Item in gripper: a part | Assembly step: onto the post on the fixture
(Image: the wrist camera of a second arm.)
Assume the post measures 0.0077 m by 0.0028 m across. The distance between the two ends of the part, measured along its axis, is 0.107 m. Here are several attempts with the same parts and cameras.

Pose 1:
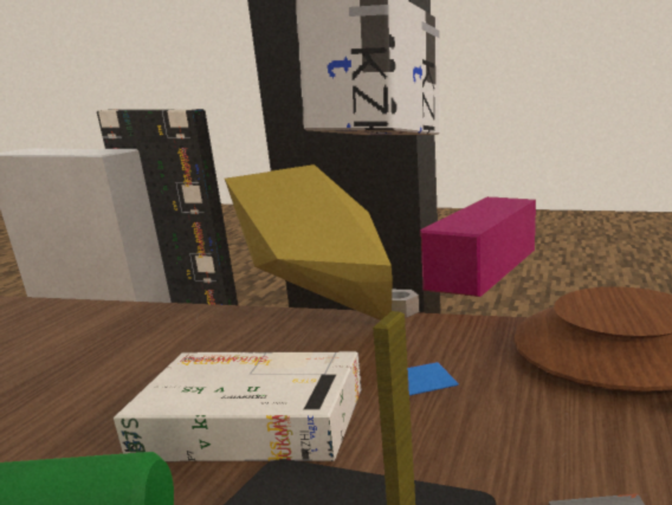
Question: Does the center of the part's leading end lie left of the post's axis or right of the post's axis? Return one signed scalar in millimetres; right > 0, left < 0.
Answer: 0.0
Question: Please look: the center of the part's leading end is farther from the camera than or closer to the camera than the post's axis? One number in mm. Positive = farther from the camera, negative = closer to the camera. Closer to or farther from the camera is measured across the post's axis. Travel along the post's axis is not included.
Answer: +0.1
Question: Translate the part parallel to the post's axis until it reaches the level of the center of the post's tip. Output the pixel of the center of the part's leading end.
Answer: (388, 317)

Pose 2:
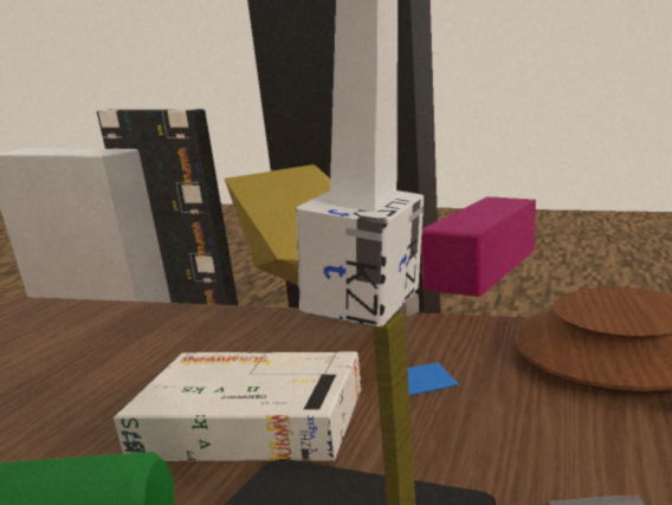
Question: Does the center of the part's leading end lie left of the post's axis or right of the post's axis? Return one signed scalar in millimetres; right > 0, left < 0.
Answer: -4.4
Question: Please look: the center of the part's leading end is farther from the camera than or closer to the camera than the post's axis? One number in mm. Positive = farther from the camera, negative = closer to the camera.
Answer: +1.7
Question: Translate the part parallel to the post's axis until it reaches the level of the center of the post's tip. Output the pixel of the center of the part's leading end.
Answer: (363, 316)

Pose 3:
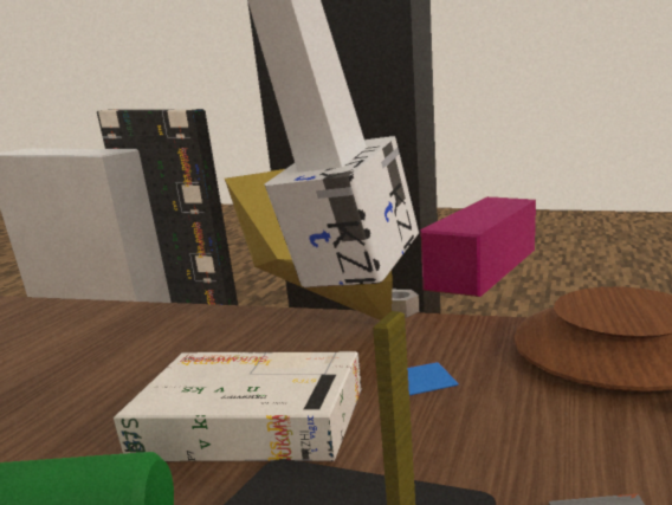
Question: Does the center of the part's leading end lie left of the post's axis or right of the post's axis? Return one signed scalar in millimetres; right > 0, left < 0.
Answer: -3.7
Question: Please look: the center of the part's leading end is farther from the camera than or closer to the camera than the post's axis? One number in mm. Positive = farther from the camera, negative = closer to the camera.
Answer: +1.9
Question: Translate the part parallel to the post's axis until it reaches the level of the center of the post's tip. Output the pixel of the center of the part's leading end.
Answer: (367, 315)
